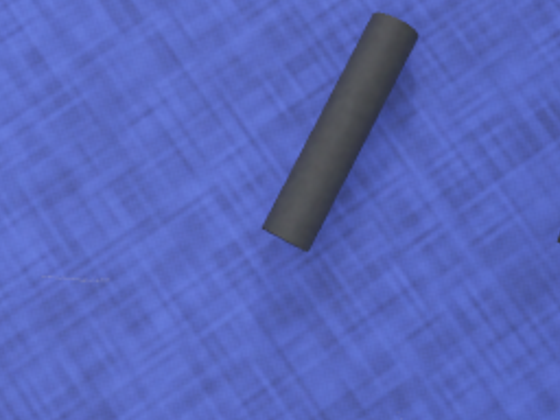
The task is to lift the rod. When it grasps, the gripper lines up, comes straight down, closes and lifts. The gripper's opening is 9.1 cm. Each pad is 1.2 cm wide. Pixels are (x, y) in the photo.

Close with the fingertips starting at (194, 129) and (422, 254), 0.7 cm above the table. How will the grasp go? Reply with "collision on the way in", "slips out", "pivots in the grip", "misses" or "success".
success
